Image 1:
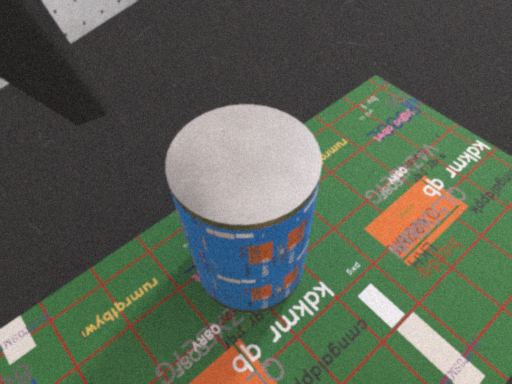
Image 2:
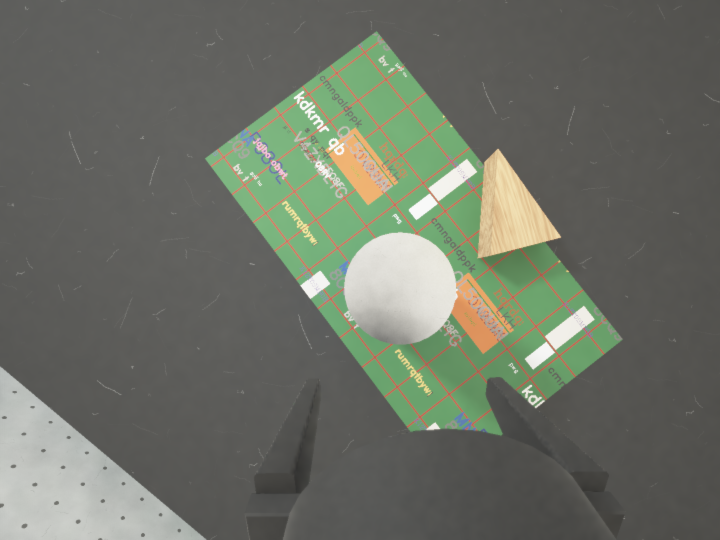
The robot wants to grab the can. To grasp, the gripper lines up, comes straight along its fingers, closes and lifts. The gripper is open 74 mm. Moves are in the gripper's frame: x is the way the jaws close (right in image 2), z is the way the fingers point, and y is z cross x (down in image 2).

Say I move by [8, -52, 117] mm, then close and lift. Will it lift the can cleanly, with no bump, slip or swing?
No
